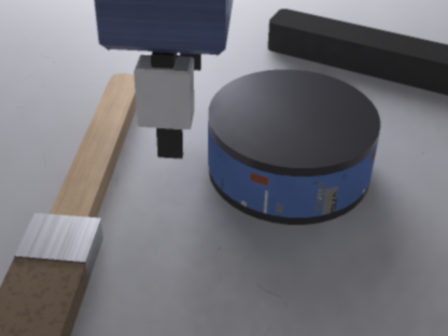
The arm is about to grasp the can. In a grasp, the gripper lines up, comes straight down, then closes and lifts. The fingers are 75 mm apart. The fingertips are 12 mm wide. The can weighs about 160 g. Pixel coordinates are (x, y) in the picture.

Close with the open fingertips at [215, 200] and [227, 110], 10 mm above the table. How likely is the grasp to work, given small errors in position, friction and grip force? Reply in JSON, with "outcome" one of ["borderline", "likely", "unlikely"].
{"outcome": "unlikely"}
